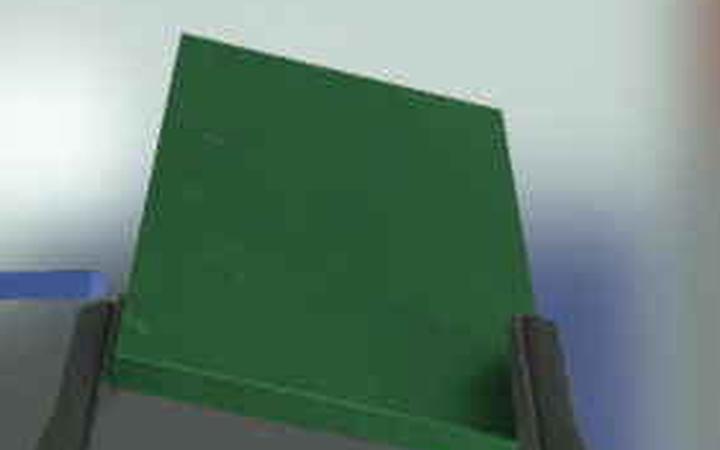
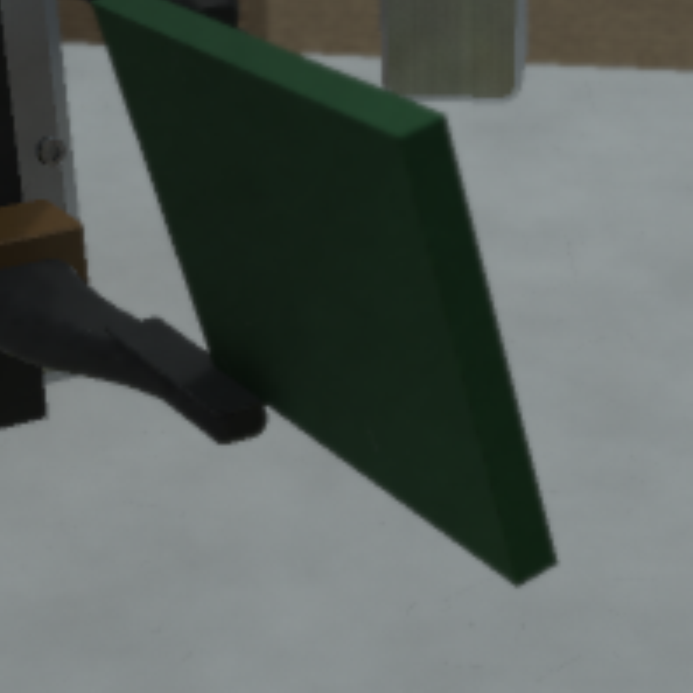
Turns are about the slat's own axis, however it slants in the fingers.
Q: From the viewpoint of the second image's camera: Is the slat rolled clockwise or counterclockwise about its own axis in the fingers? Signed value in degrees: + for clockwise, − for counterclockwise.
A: -14
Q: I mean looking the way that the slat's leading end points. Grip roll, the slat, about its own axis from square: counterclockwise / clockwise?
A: Clockwise
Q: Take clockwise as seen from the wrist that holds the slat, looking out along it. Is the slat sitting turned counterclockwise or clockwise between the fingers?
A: Clockwise
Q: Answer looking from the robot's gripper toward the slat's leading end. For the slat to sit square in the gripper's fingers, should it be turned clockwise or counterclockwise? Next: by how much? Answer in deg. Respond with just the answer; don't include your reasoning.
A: Counterclockwise, 14 degrees
